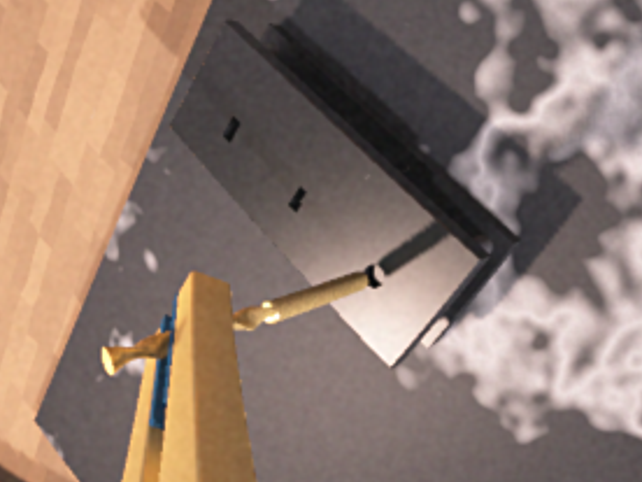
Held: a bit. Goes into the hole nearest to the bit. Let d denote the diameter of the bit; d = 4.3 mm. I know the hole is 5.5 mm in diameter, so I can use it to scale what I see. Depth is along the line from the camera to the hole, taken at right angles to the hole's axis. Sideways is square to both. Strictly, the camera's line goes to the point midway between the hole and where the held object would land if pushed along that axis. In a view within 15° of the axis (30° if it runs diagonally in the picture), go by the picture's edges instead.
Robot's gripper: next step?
It's lined up and straight, so push it straight in.
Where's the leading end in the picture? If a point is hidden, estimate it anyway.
(360,280)
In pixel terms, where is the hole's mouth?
(373,276)
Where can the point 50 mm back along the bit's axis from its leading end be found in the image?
(193,336)
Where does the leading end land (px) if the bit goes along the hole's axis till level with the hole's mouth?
(372,275)
